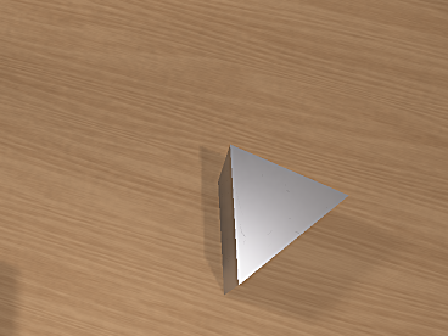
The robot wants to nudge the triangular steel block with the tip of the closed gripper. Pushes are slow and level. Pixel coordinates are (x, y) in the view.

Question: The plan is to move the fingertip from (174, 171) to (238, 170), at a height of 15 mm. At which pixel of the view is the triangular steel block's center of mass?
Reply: (260, 220)

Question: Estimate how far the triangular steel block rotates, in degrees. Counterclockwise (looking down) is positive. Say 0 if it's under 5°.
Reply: -38
